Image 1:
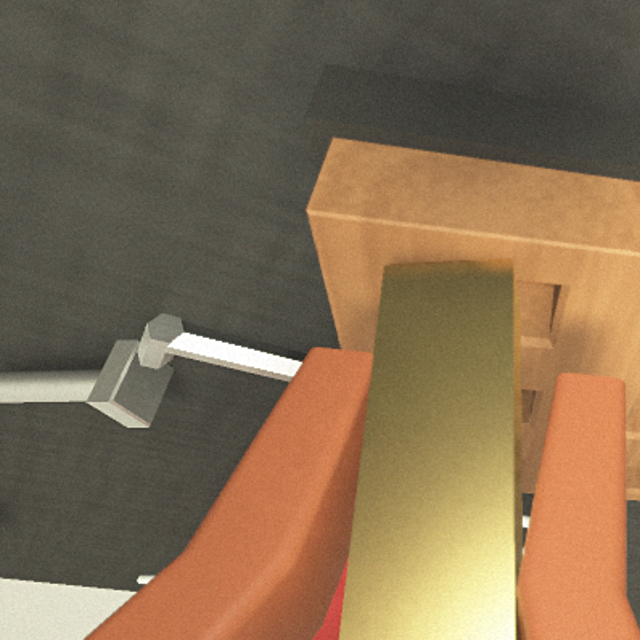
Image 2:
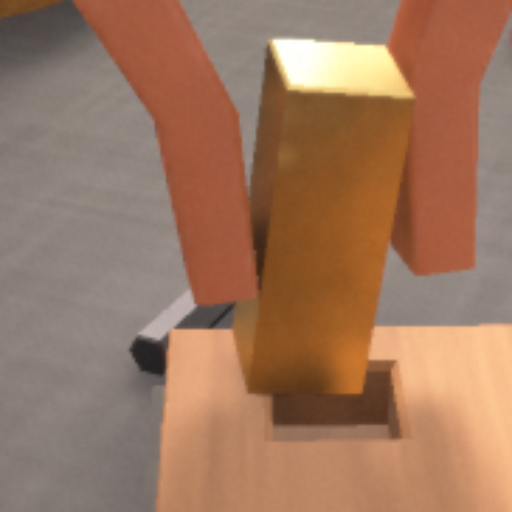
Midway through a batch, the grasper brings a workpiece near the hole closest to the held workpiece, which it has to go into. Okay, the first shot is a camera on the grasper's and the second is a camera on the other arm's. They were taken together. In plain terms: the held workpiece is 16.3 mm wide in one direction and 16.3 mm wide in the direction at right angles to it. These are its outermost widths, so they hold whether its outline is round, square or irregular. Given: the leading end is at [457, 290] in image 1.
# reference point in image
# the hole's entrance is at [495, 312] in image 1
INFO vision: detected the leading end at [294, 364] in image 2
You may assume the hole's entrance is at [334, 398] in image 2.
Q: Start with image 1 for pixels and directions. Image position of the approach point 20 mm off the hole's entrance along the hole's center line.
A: [474, 445]
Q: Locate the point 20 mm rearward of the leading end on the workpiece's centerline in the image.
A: [450, 432]
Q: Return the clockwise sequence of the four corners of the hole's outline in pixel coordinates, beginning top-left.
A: [433, 274], [561, 289], [548, 345], [434, 333]
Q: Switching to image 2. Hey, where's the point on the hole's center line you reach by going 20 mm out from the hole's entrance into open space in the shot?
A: [337, 274]
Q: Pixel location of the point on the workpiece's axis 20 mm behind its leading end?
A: [313, 243]
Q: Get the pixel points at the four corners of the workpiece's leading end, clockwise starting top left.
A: [235, 335], [336, 337], [356, 395], [250, 394]
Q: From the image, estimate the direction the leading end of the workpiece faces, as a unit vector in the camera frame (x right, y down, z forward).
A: [-0.15, 0.85, 0.51]
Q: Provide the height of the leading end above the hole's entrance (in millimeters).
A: 1.2
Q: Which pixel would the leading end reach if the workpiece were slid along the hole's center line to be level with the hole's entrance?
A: [294, 371]
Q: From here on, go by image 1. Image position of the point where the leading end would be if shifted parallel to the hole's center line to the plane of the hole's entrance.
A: [459, 283]
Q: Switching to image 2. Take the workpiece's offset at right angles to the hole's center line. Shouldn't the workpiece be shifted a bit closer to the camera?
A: Yes
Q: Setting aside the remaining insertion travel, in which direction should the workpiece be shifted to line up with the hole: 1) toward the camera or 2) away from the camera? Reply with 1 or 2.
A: 1
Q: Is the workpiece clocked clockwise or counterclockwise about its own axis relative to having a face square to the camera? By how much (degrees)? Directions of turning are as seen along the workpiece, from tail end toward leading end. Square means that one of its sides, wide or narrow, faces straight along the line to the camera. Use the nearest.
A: 14.2° counterclockwise
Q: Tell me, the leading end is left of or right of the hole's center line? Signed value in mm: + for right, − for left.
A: -5.7
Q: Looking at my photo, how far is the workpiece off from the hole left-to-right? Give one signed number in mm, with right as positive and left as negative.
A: -5.7 mm
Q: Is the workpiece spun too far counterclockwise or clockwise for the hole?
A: Counterclockwise
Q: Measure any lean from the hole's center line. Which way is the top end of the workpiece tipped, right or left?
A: It's tipped right.
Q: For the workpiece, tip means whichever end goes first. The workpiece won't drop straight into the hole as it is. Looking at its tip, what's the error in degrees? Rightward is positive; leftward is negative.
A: -6.8°
